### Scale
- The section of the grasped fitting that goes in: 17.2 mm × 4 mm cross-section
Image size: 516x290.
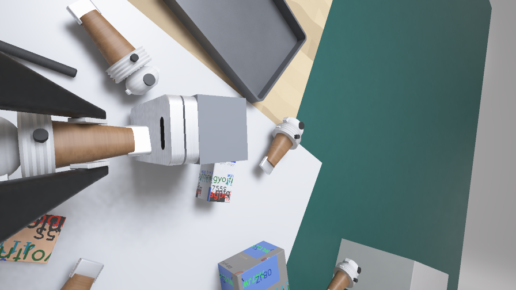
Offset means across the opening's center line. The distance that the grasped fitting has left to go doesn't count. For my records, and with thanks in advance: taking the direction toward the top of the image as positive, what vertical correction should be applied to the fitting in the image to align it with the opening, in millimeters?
+3.6 mm

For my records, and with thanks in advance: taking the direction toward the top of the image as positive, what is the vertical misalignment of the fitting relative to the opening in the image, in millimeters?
-3.6 mm

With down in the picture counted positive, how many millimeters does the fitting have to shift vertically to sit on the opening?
-3.6 mm
